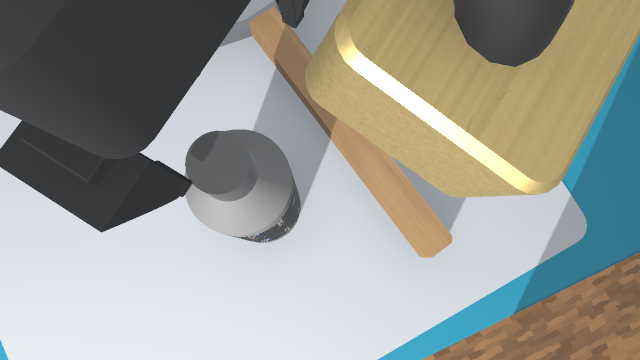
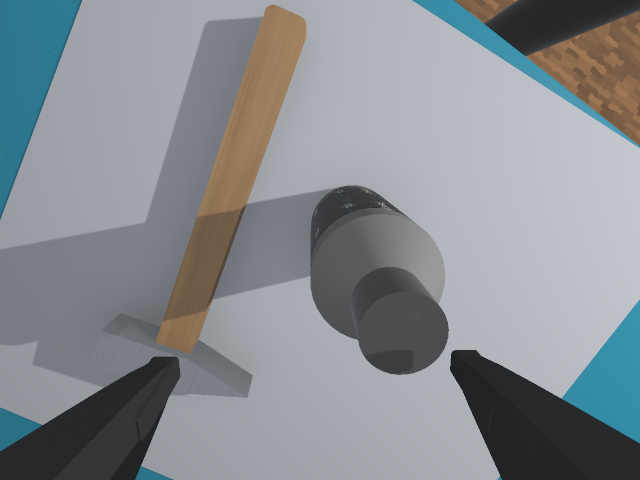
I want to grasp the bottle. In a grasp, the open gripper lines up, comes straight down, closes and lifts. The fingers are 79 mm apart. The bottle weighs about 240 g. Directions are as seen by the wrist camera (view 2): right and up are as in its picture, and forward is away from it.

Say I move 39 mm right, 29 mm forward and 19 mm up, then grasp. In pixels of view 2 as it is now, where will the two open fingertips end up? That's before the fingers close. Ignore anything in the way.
[315, 289] and [529, 285]

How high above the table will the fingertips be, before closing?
135 mm

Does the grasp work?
Yes.

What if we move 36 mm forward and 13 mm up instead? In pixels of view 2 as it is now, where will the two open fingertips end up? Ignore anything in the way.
[213, 302] and [419, 298]

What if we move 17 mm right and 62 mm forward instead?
[267, 322] and [443, 318]

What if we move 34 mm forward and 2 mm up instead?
[212, 333] and [420, 329]

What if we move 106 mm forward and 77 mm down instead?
[247, 443] and [387, 440]

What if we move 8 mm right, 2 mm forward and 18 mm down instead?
[210, 425] and [476, 419]

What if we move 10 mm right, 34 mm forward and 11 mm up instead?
[239, 309] and [446, 305]

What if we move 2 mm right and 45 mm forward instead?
[224, 330] and [418, 326]

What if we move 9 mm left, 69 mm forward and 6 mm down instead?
[212, 331] and [381, 328]
